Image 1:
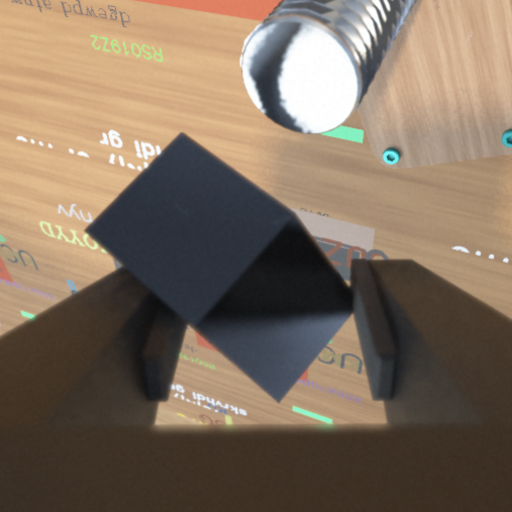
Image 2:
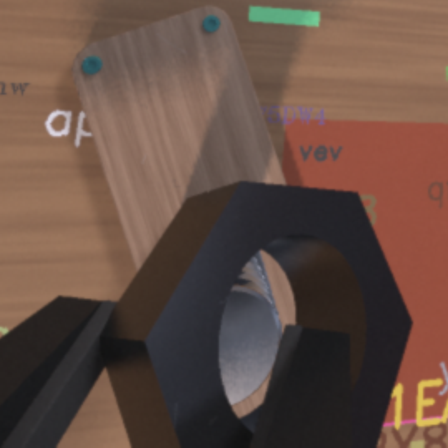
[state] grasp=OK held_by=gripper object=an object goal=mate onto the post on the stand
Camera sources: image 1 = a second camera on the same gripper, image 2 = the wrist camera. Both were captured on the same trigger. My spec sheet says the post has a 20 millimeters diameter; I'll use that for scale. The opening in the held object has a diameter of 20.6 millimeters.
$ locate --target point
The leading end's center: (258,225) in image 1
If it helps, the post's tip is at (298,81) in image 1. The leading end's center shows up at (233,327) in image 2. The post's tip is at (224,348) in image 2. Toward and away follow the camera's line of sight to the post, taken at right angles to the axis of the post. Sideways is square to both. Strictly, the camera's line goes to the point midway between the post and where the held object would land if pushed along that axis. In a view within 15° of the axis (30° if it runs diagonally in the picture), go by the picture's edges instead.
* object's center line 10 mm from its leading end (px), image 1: (211,276)
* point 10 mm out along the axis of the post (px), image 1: (273,115)
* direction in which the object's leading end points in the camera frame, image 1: [0.65, -0.73, 0.21]
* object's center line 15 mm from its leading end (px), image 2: (290,329)
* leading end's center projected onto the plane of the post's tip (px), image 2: (225,270)
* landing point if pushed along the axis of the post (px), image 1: (304,150)

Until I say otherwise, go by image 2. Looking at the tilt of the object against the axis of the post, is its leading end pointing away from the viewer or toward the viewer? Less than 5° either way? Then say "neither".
away

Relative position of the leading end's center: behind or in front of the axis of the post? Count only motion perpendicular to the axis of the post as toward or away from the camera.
in front

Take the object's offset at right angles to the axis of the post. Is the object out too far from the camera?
No

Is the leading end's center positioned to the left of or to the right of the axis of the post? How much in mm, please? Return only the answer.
right, 2 mm

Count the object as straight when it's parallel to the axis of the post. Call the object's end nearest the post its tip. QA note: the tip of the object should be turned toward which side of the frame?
Right

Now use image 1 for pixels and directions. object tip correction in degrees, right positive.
-9

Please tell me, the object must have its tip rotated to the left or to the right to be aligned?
To the left.

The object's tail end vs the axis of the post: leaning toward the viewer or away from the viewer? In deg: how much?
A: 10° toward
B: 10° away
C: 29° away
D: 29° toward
C

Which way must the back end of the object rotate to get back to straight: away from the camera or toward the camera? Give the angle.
Toward the camera, 29°
